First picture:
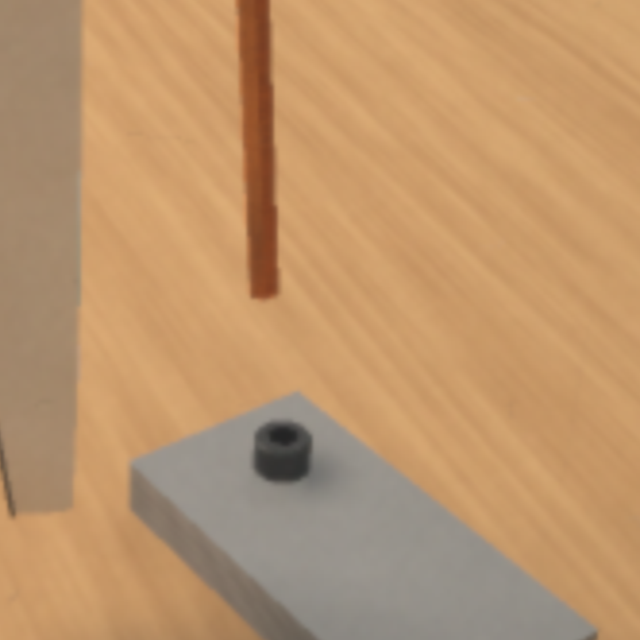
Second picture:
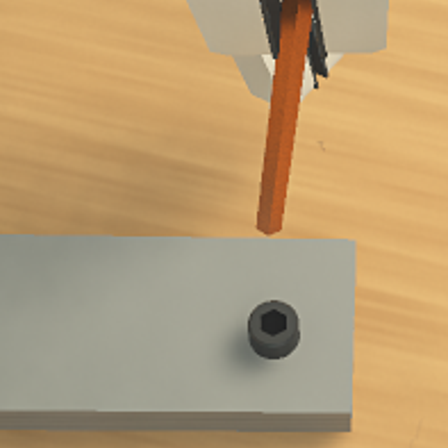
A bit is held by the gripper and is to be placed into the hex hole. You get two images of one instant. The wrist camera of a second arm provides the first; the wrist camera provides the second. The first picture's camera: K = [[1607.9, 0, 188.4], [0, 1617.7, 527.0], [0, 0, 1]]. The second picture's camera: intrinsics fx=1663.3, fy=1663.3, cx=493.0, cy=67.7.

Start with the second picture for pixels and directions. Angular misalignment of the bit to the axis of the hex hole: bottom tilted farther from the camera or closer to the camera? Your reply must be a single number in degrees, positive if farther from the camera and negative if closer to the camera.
-1
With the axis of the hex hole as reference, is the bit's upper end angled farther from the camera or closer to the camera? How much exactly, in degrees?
1 degree farther
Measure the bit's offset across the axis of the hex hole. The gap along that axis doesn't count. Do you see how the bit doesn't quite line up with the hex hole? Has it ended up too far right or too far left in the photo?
It's ended up too far right.
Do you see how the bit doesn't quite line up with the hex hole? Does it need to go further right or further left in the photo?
It needs to go further left.
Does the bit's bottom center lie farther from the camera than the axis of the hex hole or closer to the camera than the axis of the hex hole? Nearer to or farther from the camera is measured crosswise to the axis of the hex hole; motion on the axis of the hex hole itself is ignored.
Farther
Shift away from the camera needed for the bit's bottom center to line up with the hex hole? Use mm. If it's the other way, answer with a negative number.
-4
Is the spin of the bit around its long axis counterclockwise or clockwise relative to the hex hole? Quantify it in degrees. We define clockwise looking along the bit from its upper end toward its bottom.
1 degree clockwise
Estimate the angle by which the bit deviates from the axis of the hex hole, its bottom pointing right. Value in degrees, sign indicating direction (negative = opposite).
-6
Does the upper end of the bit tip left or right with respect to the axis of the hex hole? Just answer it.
Right
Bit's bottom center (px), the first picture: (263,293)
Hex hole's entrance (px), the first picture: (283,435)
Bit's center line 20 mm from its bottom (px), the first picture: (257,126)
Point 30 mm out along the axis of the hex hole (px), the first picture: (298,221)
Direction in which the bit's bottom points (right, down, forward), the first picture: [0.06, 0.80, 0.60]
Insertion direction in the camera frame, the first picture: [-0.02, 0.76, 0.65]
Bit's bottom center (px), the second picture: (269,224)
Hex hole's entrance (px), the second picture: (273,322)
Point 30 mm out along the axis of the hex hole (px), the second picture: (264,226)
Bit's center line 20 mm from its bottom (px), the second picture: (279,145)
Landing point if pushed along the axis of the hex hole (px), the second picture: (275,294)
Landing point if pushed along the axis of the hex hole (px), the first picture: (255,447)
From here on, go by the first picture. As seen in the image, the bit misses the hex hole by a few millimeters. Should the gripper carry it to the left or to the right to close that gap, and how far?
To the right, 3 mm
